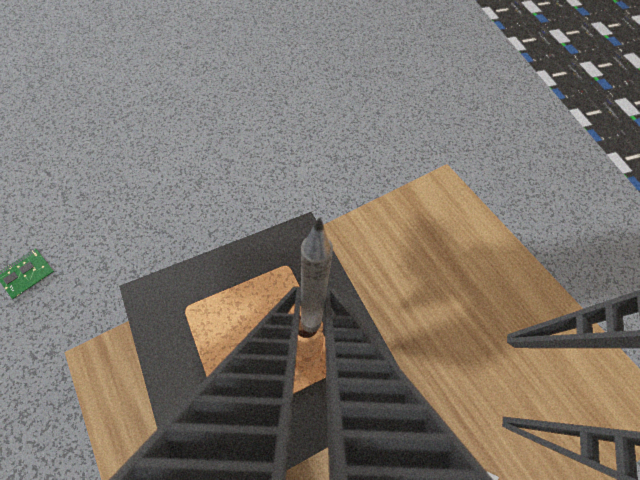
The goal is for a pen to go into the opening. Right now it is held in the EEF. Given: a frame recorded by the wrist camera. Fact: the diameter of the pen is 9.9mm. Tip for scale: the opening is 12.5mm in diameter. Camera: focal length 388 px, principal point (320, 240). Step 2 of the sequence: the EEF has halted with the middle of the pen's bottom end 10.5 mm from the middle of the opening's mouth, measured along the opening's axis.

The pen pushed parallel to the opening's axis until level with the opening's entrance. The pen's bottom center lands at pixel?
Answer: (310, 328)
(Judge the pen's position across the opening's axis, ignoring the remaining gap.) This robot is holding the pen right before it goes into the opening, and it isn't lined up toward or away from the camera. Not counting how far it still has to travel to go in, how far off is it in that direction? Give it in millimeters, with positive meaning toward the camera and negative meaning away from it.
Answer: +1.4 mm
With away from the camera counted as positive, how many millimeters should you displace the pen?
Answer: 1.4 mm
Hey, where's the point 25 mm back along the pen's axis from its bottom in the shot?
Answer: (312, 305)
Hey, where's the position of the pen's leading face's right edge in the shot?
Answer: (319, 323)
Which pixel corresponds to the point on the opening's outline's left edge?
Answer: (294, 325)
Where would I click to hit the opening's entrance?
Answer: (306, 325)
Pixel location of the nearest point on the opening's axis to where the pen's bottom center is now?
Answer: (306, 319)
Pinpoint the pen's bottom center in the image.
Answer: (311, 322)
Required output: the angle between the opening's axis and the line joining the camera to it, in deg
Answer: 16
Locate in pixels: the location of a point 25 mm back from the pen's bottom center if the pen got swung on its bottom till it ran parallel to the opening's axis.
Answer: (312, 305)
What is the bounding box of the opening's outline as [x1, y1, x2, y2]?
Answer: [294, 314, 318, 338]
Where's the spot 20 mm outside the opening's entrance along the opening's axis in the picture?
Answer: (307, 313)
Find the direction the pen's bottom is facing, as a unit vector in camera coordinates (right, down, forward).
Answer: [-0.04, 0.48, 0.87]
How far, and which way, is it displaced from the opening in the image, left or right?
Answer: 2.1 mm right
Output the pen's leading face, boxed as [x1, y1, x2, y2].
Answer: [302, 315, 319, 330]
